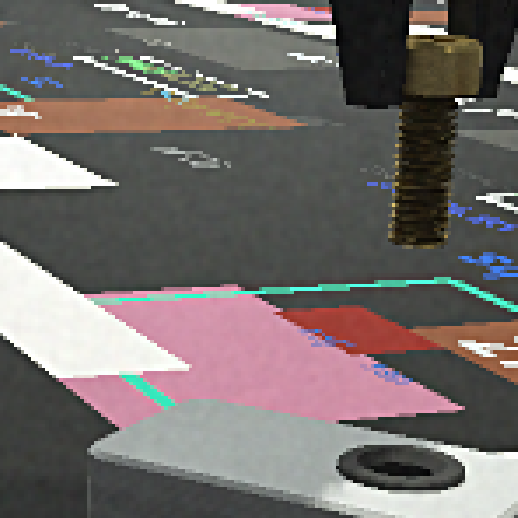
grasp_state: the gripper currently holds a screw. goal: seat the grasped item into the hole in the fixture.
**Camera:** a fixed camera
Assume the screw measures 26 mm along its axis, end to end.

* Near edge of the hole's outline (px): [400, 472]
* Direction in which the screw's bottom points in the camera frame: [-0.04, 0.96, 0.29]
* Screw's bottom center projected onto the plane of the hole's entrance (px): [401, 462]
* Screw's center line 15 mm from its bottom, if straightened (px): [427, 126]
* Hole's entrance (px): [401, 462]
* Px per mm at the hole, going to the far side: 2.3
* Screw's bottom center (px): [418, 242]
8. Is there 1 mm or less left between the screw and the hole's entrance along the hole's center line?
No
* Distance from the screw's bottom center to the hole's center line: 0 mm
